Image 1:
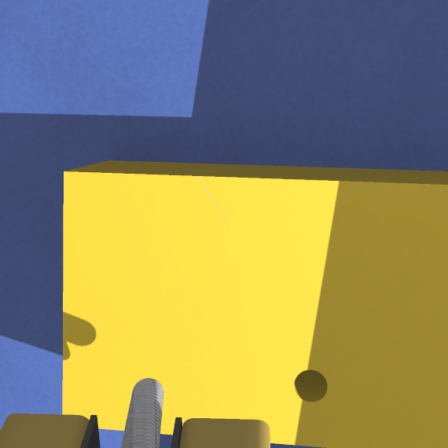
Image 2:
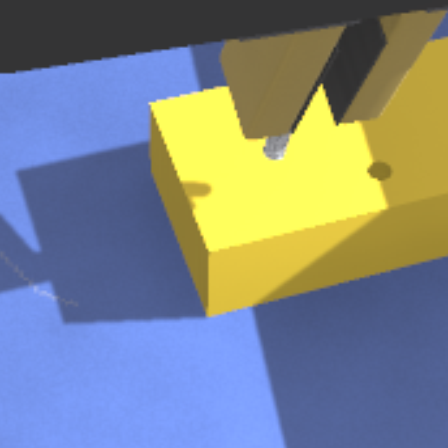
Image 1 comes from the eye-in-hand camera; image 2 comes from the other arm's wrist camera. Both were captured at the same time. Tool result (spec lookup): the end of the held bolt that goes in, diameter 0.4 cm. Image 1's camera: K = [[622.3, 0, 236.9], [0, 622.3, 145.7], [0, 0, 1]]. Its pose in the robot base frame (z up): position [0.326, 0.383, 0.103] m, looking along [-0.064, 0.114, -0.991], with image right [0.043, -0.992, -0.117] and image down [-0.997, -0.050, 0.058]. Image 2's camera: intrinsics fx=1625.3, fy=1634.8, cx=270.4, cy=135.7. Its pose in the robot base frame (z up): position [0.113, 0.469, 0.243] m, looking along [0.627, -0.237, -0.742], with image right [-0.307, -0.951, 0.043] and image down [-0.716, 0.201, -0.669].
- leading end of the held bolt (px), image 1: [148, 392]
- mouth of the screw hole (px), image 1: [310, 386]
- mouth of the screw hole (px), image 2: [379, 170]
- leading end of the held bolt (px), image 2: [273, 152]
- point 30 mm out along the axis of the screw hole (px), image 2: [396, 54]
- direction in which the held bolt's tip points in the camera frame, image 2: [-0.23, 0.70, 0.68]
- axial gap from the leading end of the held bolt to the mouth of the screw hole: 9.5 mm
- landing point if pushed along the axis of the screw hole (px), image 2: [271, 188]
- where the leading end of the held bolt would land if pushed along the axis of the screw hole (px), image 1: [165, 361]
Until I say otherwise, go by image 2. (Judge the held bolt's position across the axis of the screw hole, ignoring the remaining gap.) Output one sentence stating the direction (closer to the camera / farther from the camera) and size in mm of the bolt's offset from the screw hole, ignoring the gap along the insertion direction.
The bolt is 6.8 mm closer to the camera.
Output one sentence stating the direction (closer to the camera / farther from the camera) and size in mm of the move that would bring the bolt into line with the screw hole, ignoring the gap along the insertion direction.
Move it 6.8 mm farther from the camera.
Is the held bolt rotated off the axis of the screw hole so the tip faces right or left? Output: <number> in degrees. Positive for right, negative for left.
-10
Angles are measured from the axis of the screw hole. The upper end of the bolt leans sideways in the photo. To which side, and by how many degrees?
Right, 10°
